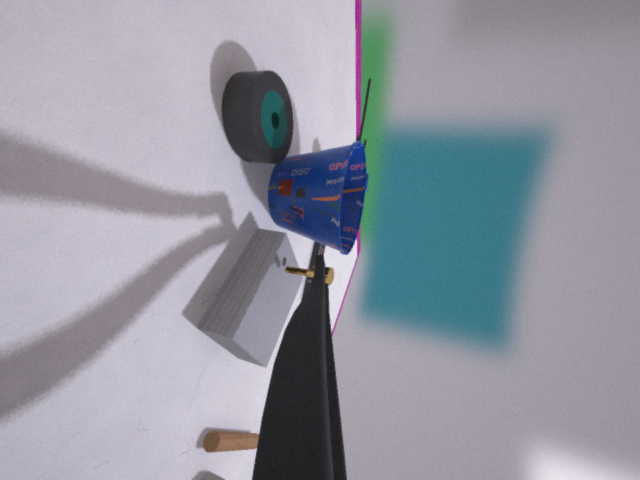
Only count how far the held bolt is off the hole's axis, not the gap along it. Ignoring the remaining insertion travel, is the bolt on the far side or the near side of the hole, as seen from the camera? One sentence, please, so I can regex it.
It is on the near side.
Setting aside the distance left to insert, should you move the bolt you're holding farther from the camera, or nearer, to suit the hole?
Farther
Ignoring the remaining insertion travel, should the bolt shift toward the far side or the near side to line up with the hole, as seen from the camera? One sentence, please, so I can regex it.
It should shift toward the far side.
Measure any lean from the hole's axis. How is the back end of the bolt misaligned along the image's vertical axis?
Tilted up
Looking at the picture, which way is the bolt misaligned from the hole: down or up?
Down
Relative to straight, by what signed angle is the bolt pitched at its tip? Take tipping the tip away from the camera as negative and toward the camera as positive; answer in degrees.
-8°
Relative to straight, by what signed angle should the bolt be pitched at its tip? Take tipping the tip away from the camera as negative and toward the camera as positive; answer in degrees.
+8°
